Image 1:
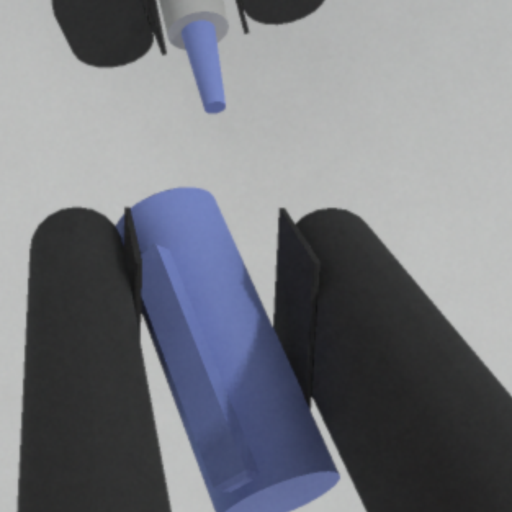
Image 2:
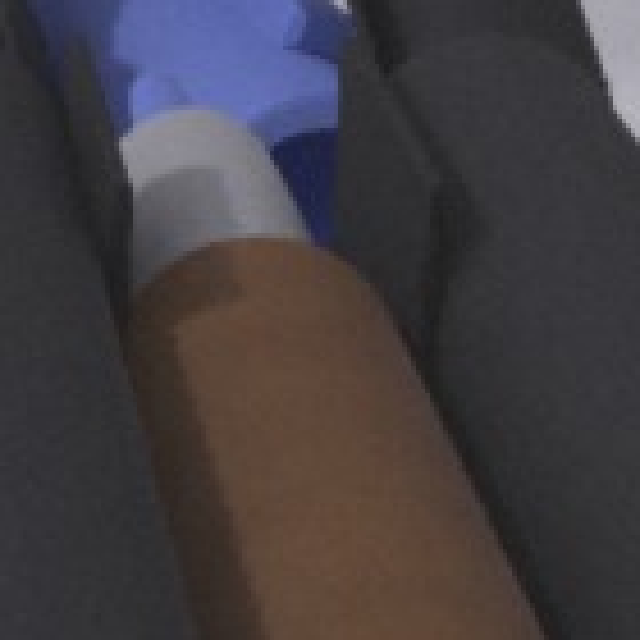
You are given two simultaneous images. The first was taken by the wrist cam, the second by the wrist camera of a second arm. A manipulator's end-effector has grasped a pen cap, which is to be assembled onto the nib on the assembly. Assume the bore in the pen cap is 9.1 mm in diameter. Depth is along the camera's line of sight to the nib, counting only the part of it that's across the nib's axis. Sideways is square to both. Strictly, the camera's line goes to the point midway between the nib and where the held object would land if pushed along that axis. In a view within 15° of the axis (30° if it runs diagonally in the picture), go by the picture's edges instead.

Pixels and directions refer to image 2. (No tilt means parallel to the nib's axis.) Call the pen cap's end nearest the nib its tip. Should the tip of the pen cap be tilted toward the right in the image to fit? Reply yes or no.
no
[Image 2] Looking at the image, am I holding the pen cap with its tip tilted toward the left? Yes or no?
No
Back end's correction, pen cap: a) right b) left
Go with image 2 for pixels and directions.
a
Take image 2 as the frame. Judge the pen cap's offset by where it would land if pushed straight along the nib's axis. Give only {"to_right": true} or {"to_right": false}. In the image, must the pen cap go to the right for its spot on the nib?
{"to_right": false}
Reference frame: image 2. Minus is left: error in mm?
4.8 mm
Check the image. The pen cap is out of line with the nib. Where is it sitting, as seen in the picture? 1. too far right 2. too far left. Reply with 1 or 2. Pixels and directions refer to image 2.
1
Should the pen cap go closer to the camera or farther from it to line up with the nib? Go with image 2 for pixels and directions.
Closer
